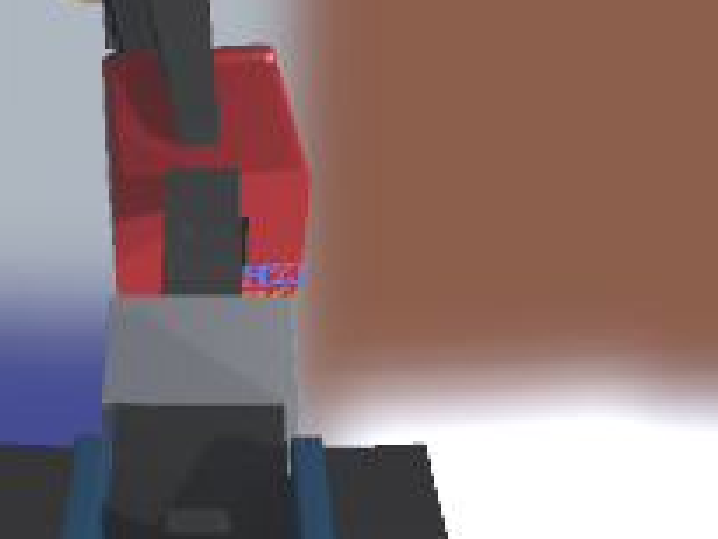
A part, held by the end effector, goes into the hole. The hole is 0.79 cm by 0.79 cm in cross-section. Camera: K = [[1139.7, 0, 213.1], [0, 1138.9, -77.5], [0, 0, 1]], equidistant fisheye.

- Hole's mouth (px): [210, 245]
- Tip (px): [202, 191]
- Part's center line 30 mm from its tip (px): [200, 440]
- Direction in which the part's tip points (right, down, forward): [0.00, -0.49, 0.87]
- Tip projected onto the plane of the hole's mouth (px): [199, 171]

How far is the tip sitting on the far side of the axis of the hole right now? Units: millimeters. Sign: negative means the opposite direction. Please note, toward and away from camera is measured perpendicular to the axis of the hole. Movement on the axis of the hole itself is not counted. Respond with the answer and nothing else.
-11

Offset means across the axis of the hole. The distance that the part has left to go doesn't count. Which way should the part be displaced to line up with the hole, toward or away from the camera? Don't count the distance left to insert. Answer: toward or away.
away

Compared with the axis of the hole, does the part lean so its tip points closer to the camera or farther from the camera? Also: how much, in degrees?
Farther, 1°

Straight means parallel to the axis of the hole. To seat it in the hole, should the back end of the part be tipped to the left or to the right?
right

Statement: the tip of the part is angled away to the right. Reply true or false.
true
